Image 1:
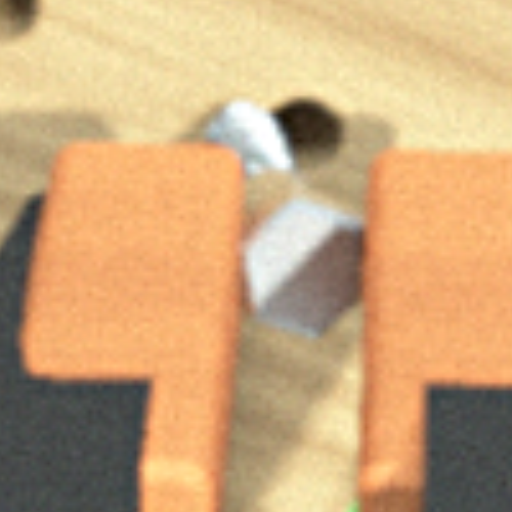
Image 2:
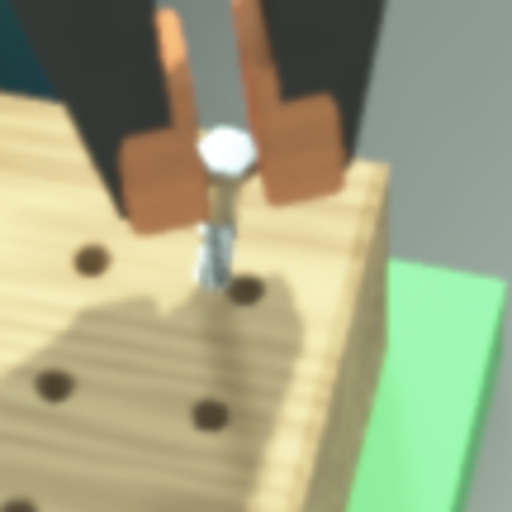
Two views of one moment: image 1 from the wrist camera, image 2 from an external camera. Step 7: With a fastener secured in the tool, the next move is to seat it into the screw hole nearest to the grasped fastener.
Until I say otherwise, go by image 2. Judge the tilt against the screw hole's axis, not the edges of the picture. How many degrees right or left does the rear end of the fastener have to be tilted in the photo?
6° left.
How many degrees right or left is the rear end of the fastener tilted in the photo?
6° right.
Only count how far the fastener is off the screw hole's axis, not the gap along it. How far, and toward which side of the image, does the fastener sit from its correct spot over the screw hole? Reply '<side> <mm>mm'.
left 2.6mm
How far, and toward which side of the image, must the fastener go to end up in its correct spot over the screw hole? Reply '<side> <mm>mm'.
right 2.6mm
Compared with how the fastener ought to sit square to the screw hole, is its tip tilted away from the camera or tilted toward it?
Toward it
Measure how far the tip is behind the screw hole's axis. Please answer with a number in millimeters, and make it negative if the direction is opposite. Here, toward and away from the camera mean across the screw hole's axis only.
+0.2
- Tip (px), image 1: (241, 139)
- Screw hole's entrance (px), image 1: (302, 138)
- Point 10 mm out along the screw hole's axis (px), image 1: (310, 244)
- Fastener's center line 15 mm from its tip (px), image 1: (300, 259)
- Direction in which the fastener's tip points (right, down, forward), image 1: [-0.19, -0.16, 0.97]
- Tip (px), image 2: (213, 278)
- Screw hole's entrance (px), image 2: (244, 288)
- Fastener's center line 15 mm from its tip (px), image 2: (227, 161)
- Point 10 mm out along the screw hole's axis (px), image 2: (241, 225)
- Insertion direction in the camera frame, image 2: [-0.01, 0.52, 0.85]
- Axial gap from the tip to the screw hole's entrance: 1.6 mm
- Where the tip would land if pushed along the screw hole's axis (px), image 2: (214, 287)
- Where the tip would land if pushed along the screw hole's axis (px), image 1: (241, 123)
